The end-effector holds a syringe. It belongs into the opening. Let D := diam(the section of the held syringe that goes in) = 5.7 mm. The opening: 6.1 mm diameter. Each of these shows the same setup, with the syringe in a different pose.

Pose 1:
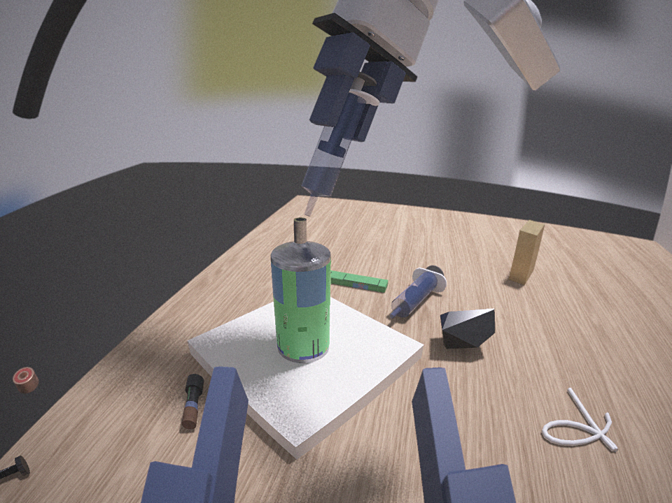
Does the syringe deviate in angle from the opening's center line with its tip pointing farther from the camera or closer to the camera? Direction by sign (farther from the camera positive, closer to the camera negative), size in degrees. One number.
-13
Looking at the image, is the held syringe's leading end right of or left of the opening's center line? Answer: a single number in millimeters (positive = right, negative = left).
5.1
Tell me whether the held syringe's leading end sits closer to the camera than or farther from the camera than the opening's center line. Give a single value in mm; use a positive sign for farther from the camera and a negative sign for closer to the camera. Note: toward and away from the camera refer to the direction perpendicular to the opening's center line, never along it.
5.6

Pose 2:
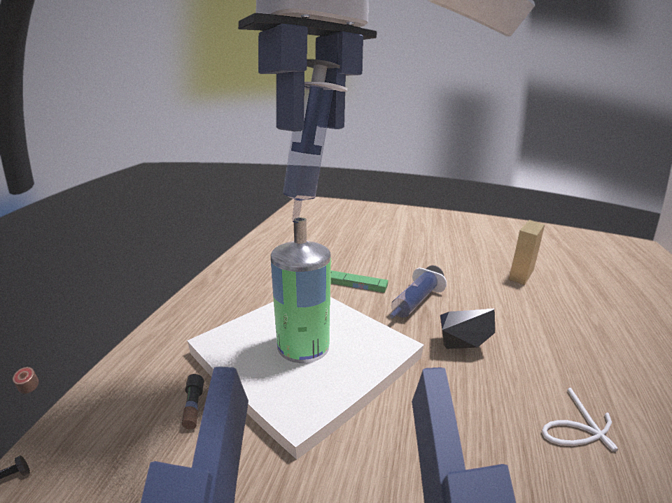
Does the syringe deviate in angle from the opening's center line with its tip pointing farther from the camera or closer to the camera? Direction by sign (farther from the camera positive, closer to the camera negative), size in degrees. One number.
-5
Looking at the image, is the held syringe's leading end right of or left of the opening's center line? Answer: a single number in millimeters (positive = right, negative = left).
-3.4
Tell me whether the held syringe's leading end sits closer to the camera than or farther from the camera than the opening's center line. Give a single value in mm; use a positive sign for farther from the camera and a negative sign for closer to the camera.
-6.5

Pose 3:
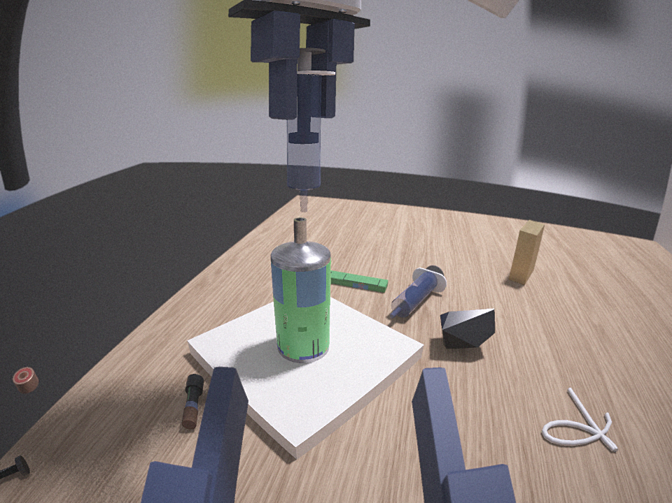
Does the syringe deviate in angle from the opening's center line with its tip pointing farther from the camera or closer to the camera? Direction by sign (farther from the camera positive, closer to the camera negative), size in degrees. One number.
0
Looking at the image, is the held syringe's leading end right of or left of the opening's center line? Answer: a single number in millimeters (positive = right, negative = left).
2.8
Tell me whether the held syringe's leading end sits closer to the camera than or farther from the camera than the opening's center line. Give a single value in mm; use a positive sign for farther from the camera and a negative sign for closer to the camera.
-3.4

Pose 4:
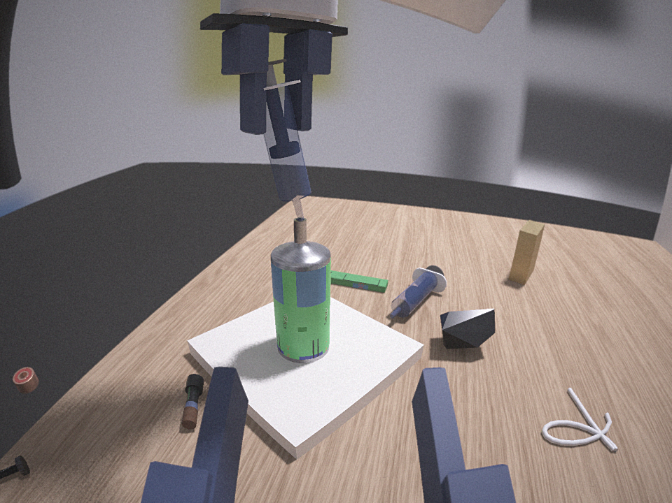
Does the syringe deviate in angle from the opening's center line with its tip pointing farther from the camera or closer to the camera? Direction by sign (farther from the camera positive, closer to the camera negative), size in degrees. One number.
4
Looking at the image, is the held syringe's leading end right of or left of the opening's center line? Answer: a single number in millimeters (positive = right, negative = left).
0.7
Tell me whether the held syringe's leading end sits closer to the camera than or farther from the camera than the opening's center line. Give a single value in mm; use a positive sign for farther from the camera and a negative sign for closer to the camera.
-1.9

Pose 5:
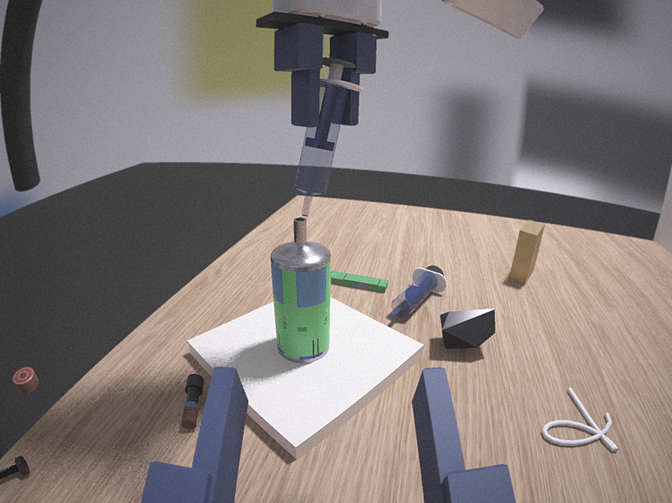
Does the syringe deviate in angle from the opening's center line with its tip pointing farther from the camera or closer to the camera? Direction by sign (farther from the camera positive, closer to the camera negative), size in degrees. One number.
-6
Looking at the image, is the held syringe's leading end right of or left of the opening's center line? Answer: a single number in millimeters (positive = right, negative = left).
3.4
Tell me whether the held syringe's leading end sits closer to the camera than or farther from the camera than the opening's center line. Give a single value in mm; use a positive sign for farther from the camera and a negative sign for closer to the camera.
-0.5

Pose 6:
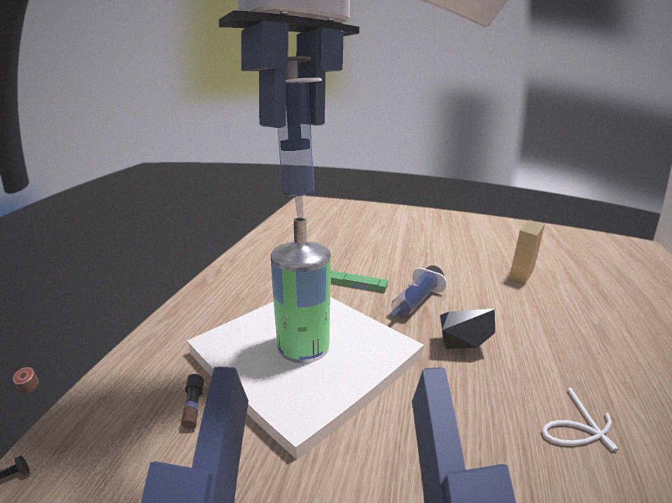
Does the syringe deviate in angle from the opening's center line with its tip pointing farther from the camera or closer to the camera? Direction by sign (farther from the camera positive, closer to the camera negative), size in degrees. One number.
-1
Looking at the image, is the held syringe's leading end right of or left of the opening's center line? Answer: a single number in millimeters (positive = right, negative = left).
0.2
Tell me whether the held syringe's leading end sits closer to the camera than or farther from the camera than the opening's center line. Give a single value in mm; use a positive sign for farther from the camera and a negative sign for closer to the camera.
-0.1

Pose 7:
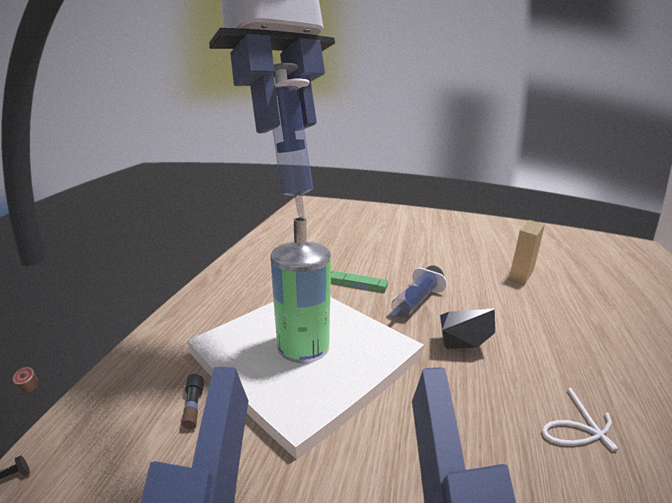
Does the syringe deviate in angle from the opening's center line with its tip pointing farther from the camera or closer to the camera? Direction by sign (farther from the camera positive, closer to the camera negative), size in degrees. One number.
-14
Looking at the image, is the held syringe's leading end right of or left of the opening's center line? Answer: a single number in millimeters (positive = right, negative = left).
1.2
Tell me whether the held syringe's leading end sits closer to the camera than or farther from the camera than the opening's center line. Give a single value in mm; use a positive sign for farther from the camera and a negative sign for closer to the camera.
0.8

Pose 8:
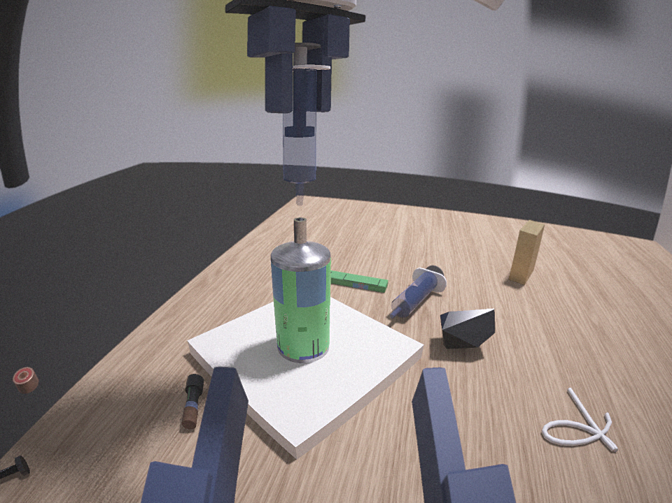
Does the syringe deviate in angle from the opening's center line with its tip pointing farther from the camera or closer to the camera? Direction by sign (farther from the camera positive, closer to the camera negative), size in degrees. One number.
0
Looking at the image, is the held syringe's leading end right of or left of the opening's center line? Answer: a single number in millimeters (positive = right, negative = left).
0.0
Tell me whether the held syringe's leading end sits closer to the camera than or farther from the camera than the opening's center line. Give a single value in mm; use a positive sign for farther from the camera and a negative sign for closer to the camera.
0.0
